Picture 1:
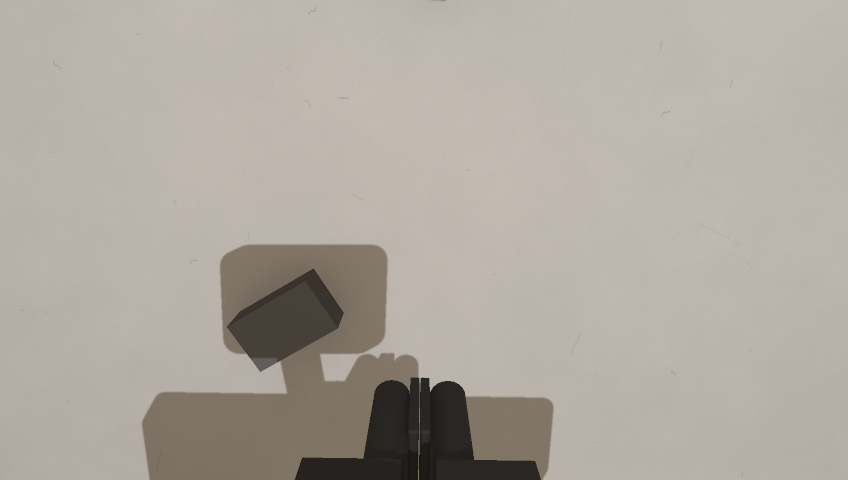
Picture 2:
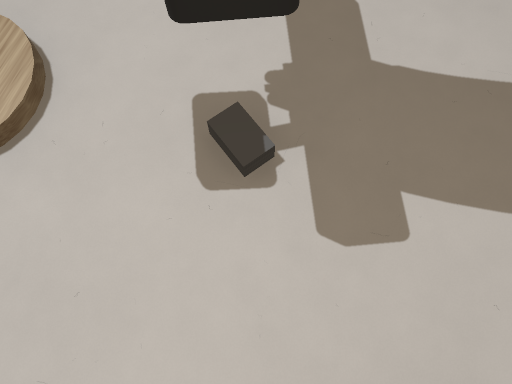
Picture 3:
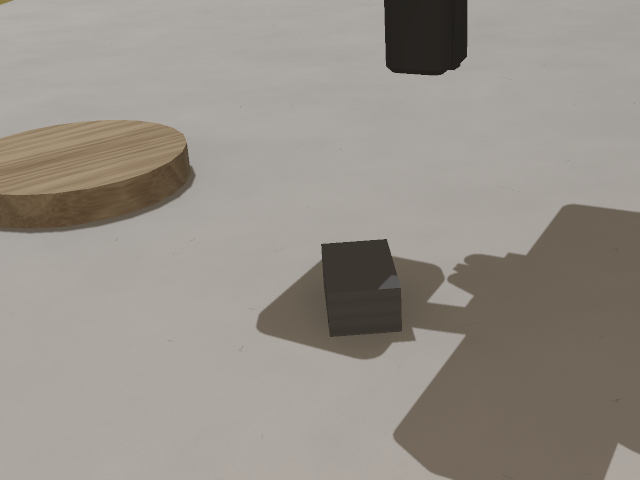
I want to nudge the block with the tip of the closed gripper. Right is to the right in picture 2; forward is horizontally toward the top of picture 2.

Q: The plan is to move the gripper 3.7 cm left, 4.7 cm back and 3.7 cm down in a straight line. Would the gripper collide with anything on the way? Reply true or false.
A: false
